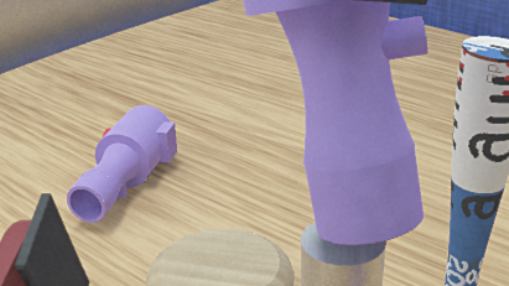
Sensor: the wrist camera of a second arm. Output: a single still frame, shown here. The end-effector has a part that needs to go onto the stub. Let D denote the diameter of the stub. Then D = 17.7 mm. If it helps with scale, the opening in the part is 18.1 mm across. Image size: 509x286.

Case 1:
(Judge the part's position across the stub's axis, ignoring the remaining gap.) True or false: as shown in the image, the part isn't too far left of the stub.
True
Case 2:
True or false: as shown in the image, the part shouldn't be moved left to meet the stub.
False
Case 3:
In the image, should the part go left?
Yes
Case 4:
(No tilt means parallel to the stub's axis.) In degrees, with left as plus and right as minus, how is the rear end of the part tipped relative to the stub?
+12°
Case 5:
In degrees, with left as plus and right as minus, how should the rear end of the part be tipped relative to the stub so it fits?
-12°
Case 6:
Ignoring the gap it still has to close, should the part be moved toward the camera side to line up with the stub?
Yes
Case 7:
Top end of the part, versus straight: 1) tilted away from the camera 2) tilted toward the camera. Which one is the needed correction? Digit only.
2
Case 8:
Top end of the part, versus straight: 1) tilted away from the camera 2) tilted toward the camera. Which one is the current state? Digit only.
1
